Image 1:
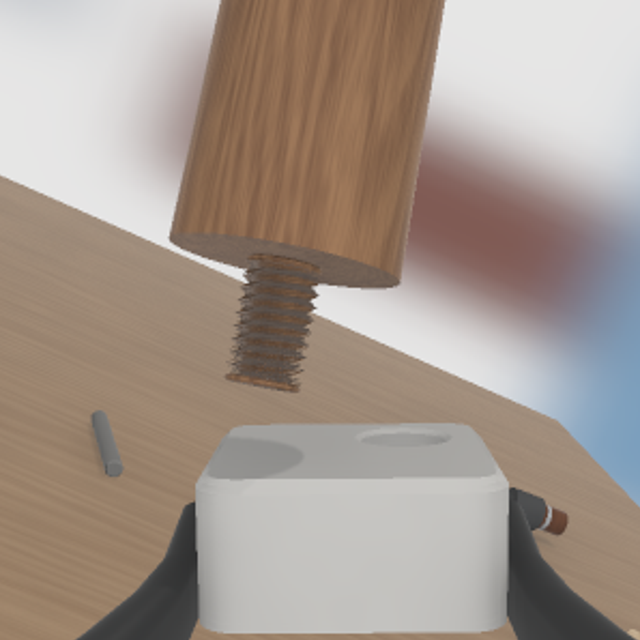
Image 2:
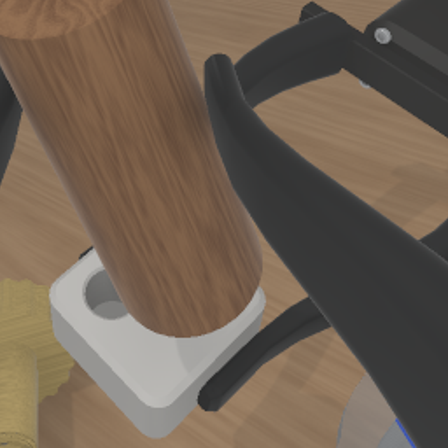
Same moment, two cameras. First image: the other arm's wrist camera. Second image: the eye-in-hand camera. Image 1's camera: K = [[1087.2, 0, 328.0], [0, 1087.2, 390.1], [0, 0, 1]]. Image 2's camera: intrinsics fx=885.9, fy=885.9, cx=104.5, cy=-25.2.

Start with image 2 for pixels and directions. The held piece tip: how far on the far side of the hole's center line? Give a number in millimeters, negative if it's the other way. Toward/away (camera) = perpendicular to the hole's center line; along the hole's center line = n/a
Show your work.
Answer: Image 2: tip at [204, 302], hole at [111, 291]
Image 1: tip at [261, 386], hole at [403, 436]
Let g be the gap along the axis, d the offset away from image 2's camera, and s the offset to the right in image 2
s ≈ 19.7 mm
In image 2 it looks -2.3 mm out along the axis: 0.46 g + 0.88 d - 0.09 s = -2.3
In image 1 it looks 6.2 mm out along the axis: 0.98 g - 0.14 d - 0.14 s = 6.2
Solving: g = 8.4 mm, d = -5.0 mm
Answer: -5.0

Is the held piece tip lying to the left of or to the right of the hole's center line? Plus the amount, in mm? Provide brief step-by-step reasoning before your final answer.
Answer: Tip at [204, 302], hole at [111, 291]
Gap along the axis ≈ 8.4 mm
Pushed straight in, it lands at [202, 321]
Its miss has a component of 91.9 px right
Scale that way ≈ 4.67 px/mm
Offset = 91.9 / 4.67 = 19.7 mm
Answer: 19.7 mm right

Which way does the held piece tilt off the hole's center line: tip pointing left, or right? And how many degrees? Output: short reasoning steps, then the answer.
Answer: Tip at [204, 302]
50 mm back along its center line: [142, 162]
If it were straight, that would be at [223, 158]
The difference has a component of 80.3 px left
At about 5.97 px/mm, that's 80.3 / 5.97 = 13.5 mm
Its rear end leans asin(13.5 / 50) = 16° that way, so its tip points right
Answer: 16° right
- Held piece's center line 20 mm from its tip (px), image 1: [291, 228]
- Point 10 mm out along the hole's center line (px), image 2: [111, 268]
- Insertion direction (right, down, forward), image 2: [0.01, 0.73, 0.68]
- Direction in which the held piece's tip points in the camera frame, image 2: [0.28, 0.71, 0.65]
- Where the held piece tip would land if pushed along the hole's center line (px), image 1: [263, 452]
